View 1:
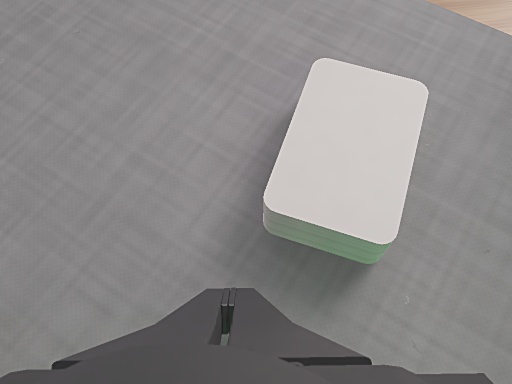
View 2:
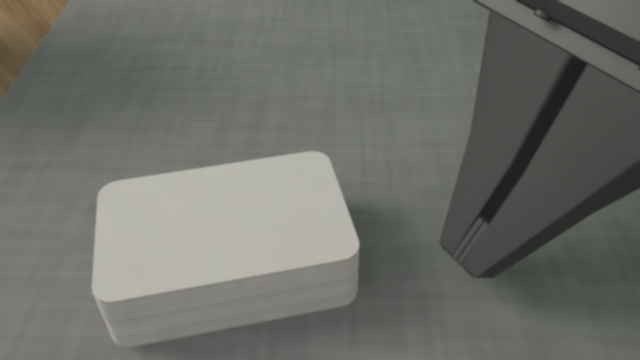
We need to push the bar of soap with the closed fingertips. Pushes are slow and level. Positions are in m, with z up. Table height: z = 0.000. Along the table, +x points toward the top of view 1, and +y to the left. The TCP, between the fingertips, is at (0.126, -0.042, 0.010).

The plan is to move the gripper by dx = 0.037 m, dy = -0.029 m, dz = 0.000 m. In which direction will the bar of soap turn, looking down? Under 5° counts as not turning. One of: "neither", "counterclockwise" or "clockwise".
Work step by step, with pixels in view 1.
The push goes from (230, 301) to (304, 208).
In view 1, it goes mostly up.
The center of mass is at (345, 156).
The push's line passes through the center of mass.
Pushing up, through the center of mass, slides it with almost no turn.
Answer: neither

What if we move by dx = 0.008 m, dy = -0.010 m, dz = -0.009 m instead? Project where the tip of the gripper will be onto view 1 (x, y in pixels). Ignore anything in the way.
(259, 285)
